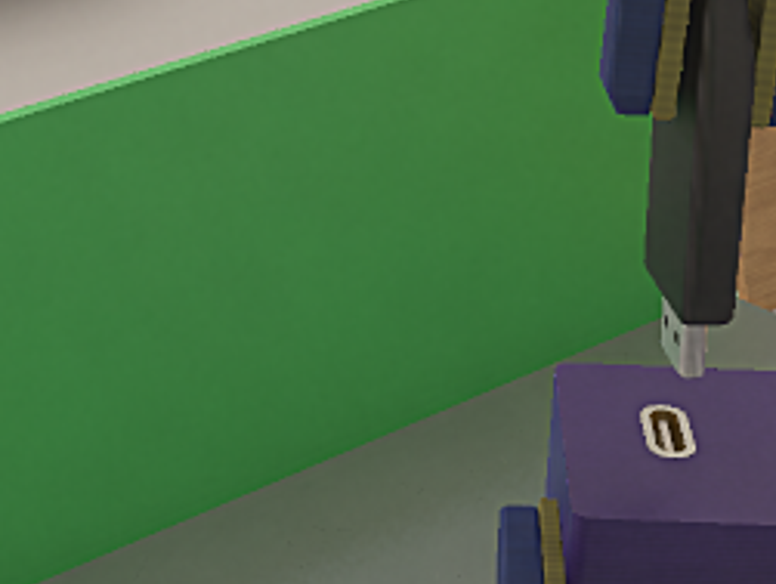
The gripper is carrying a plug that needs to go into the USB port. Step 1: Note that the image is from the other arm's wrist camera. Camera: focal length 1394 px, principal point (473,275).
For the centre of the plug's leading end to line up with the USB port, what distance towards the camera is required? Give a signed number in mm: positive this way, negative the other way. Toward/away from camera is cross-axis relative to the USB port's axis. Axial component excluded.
-4.9
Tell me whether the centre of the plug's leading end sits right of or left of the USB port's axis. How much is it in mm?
0.6 mm right
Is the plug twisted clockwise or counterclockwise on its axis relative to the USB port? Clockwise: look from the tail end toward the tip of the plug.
Counterclockwise
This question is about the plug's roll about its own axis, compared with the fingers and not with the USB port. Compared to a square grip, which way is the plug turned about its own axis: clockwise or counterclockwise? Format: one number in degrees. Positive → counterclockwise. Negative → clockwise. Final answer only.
8
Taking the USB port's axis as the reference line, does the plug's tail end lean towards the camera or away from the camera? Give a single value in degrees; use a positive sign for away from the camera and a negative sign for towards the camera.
-1
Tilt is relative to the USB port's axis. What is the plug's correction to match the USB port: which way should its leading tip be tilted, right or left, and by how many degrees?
Left, 2 degrees
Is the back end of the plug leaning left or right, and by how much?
Left, 2°
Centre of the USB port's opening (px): (667,431)
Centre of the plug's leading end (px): (681,359)
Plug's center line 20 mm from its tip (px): (696,162)
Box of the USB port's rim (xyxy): [649, 410, 685, 453]
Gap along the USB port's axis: 10.7 mm
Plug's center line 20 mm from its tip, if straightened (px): (705,162)
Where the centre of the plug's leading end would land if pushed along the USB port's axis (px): (670,455)
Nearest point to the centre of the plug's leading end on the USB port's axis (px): (678,337)
